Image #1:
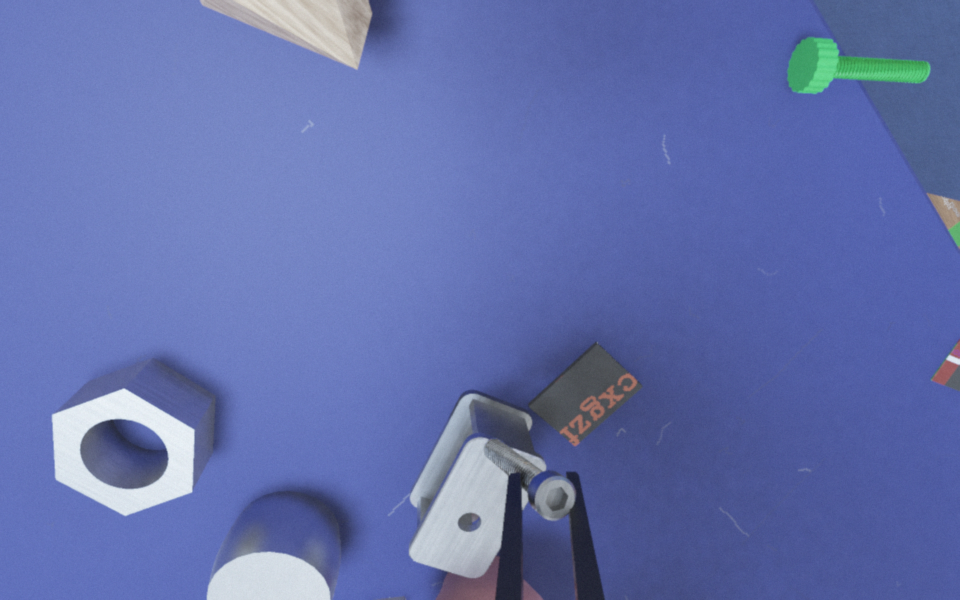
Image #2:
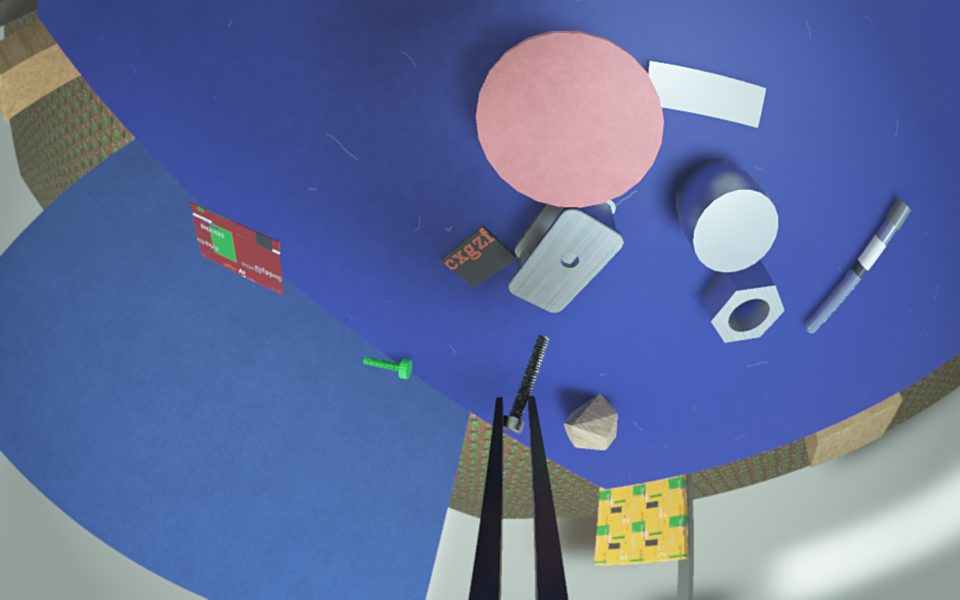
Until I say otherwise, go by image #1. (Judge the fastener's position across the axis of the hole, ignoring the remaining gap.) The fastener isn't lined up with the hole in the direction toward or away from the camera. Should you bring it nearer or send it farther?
Farther
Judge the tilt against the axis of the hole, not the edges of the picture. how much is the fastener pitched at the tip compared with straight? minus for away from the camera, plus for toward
-18°
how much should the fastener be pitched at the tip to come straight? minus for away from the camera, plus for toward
+18°
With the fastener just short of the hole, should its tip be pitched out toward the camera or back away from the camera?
Out toward the camera
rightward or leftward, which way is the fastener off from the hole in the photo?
rightward
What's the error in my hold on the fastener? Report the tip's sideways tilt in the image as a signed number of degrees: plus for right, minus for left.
-14°
